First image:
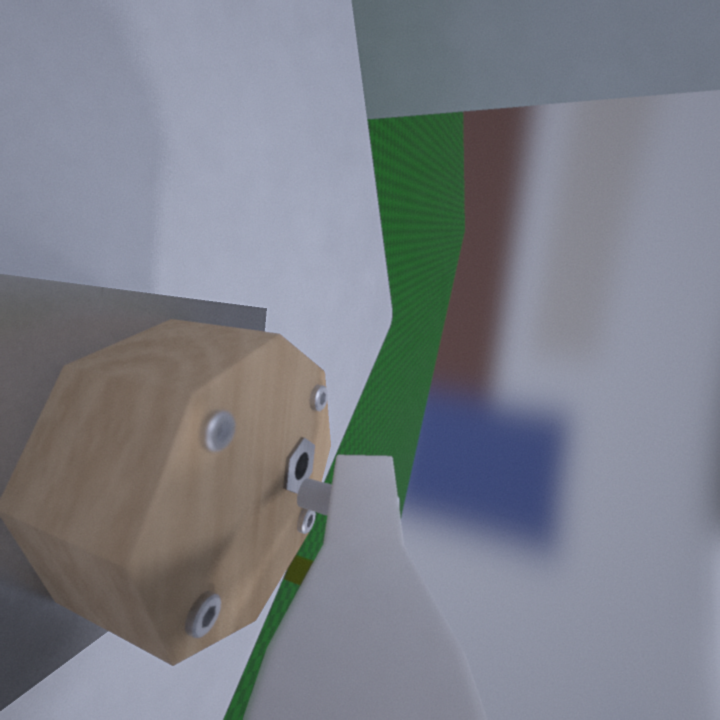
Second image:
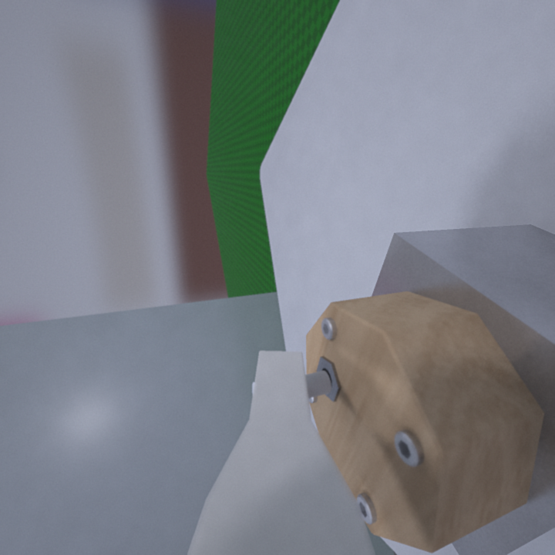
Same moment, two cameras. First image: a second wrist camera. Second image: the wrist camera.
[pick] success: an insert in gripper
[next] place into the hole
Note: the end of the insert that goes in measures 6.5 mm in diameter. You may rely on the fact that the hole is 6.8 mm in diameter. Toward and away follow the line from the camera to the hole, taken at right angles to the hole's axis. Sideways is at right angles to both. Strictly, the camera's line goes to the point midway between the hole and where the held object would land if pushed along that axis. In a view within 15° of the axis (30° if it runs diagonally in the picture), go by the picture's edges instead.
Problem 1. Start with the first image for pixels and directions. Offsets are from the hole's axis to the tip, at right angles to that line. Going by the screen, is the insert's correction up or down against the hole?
The correction is up on the screen.

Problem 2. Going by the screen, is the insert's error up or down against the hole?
The error is down on the screen.

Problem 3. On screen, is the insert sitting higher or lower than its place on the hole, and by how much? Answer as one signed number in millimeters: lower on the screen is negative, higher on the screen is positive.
-5.6 mm

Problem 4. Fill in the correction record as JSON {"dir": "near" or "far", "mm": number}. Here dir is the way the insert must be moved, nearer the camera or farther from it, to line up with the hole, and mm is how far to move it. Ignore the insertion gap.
{"dir": "far", "mm": 1.4}

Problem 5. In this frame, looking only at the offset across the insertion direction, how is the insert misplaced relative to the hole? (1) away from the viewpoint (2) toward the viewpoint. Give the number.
2
